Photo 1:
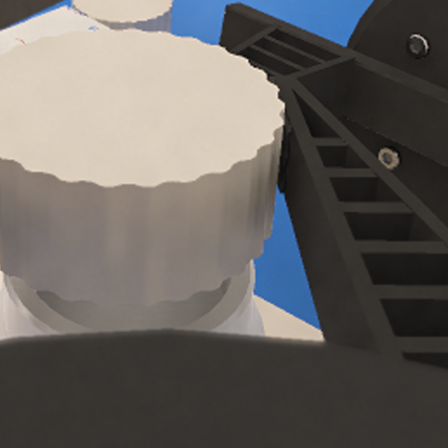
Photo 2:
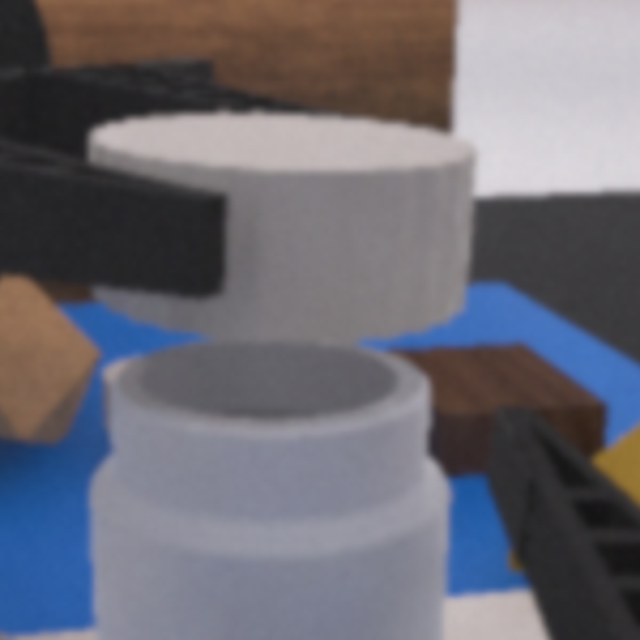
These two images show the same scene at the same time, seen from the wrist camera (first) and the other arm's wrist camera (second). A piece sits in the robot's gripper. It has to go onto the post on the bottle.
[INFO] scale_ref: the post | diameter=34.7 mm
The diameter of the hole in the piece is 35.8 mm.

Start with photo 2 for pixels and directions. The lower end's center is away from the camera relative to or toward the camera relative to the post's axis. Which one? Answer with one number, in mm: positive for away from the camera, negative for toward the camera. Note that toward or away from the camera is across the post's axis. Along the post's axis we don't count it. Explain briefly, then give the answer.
Photo 2: lower end at (275, 288), post at (268, 376)
Photo 1: lower end at (119, 203), post at (128, 257)
Let g be the gap along the axis, d the offset away from photo 2's camera, and s the offset to the right in photo 2
s ≈ 0.7 mm
In photo 2 it looks 9.5 mm out along the axis: 0.95 g + 0.3 d = 9.5
In photo 1 it looks -1.5 mm across the axis (right is positive): -0.75 d - 0.66 s = -1.5
Solving: g = 9.6 mm, d = 1.4 mm
=> 1.4
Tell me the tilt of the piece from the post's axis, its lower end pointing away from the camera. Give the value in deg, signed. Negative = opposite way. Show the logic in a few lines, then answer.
If it were straight, the piece would be seen about 76° from end-on
It's seen about 75° from end-on
Its back end leans 76 - 75 = 1° toward the camera, so its lower end points away from the camera
=> 1
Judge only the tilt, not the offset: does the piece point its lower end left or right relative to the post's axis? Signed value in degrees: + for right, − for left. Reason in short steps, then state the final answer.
Lower end at (275, 288)
10 mm back along its center line: (279, 197)
If it were straight, that would be at (275, 196)
The difference has a component of 3.9 px right
At about 9.45 px/mm, that's 3.9 / 9.45 = 0.4 mm
Its back end leans asin(0.4 / 10) = 2° that way, so its lower end points left
=> -2
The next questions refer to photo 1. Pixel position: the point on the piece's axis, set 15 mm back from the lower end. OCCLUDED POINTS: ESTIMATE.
(122, 104)
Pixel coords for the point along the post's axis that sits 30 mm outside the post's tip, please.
(137, 68)
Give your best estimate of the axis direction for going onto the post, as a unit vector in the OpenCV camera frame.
[-0.02, 0.89, 0.46]
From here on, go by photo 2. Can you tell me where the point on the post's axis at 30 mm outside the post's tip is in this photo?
(269, 98)
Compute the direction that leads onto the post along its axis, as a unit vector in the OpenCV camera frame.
[0.01, 0.96, 0.28]
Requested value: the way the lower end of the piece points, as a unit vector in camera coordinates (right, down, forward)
[-0.03, 0.95, 0.30]
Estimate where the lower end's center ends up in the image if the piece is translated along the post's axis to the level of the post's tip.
(275, 372)
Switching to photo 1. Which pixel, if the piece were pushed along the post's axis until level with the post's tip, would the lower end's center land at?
(117, 258)
